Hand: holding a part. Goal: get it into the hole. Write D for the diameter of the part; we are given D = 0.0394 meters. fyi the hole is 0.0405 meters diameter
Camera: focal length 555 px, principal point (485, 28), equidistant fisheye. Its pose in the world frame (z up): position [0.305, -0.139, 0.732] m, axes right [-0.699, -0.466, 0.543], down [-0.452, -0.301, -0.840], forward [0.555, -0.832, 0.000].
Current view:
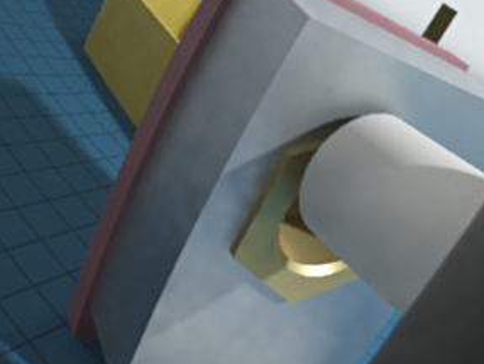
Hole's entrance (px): (344, 222)
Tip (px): (360, 178)
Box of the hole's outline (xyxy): [282, 167, 400, 270]
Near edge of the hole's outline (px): (314, 188)
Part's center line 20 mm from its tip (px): (408, 217)
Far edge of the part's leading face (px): (386, 212)
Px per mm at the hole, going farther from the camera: 2.0
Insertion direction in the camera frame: [-0.65, -0.42, 0.63]
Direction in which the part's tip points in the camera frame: [-0.74, -0.32, 0.60]
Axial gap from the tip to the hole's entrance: 2.8 mm
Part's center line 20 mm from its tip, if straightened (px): (401, 225)
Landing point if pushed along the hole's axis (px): (355, 172)
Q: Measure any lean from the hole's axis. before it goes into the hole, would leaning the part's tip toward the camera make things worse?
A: no
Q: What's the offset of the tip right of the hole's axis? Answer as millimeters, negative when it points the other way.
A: +11.5
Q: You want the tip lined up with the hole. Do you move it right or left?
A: Left
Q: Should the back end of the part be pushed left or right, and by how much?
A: Left, 8°
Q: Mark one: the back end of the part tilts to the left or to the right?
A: right
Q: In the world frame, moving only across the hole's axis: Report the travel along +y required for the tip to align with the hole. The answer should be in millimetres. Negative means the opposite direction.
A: -7.3
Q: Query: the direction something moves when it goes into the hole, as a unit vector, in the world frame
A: [1.00, -0.09, 0.00]
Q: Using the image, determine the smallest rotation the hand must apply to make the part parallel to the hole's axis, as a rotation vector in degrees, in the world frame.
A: [-1, -8, -2]
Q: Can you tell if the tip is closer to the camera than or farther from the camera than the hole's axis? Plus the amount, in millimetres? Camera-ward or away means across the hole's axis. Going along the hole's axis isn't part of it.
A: 14.7 mm closer
